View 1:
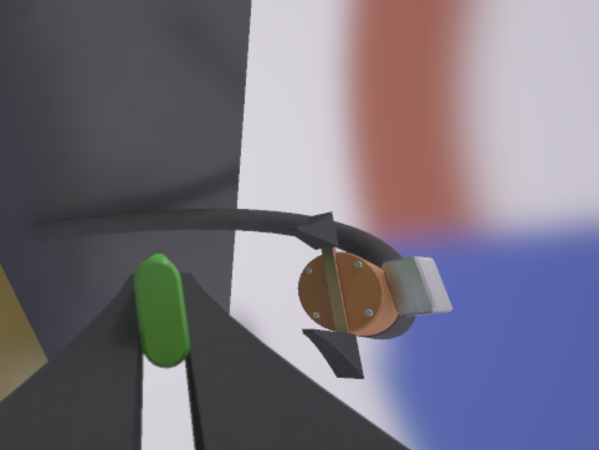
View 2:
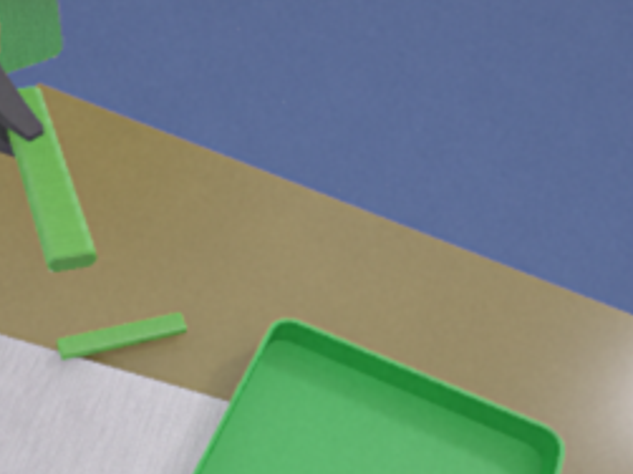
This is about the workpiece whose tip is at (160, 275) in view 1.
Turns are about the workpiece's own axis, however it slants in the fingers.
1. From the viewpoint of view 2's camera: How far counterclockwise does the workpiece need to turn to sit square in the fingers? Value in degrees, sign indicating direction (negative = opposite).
5
